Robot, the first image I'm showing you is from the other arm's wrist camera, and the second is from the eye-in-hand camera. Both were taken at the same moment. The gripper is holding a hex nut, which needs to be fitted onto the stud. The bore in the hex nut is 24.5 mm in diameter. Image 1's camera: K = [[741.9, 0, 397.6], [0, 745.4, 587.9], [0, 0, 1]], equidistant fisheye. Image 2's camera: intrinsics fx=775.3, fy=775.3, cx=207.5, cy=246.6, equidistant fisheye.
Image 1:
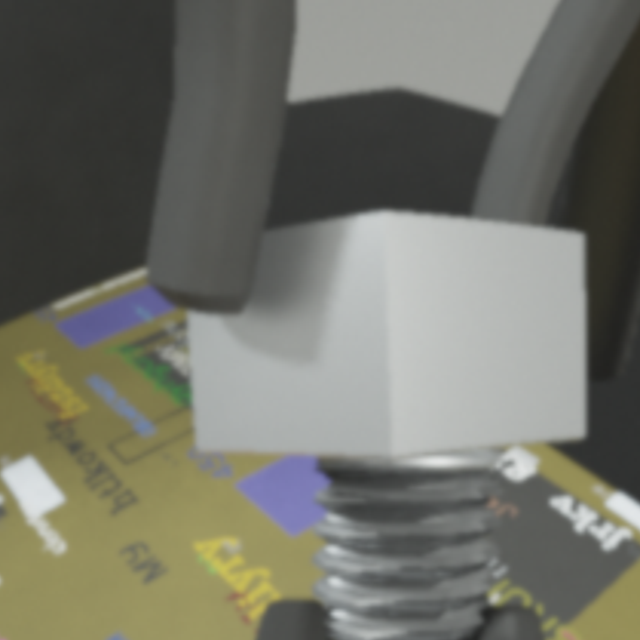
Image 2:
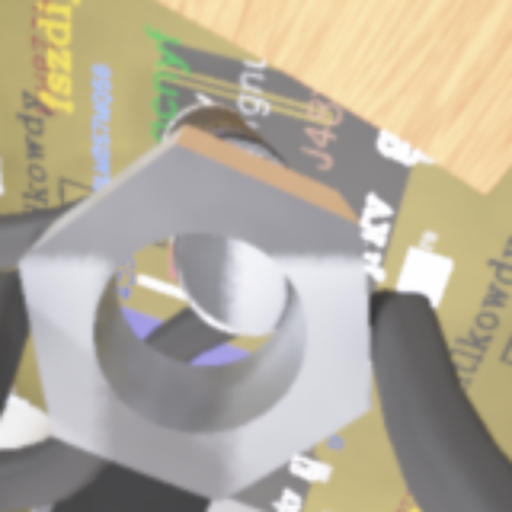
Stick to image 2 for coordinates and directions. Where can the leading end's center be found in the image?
(204,284)

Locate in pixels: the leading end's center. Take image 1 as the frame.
(389,430)

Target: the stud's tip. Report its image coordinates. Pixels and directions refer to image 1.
(408,445)

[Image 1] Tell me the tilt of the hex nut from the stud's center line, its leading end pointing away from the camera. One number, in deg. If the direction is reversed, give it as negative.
4

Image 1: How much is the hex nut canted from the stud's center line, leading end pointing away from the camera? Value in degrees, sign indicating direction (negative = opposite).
4

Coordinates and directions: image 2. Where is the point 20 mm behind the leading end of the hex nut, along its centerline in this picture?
(199,337)

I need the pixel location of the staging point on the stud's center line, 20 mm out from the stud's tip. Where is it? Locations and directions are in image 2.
(279,309)

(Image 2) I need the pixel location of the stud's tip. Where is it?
(258,260)

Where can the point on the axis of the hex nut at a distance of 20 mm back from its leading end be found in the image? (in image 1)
(383,251)

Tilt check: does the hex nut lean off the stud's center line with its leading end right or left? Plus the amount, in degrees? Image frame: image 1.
right, 3°

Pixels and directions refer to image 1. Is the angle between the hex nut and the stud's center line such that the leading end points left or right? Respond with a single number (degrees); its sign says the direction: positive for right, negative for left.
3

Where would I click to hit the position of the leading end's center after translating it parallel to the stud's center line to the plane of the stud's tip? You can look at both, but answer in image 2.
(203,279)

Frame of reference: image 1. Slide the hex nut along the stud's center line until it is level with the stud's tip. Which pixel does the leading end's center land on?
(389,449)

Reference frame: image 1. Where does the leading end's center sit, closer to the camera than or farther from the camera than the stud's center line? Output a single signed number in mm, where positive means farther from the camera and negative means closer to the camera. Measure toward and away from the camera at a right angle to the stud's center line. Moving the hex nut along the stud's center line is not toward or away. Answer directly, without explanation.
-7.8

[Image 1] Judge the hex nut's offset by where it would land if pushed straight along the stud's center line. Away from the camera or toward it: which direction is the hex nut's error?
Toward the camera.

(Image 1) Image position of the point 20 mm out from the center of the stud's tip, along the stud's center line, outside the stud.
(413,282)

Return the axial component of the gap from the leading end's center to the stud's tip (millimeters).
2.2 mm

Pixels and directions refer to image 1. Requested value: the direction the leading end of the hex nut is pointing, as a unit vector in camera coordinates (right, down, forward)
[0.03, 0.95, 0.32]

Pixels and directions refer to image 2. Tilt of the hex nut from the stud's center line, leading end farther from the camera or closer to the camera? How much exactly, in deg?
farther, 2°

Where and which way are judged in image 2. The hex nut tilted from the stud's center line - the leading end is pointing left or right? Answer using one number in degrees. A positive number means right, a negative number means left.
5

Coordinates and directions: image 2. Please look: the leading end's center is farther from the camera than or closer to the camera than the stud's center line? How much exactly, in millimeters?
farther, 0.3 mm
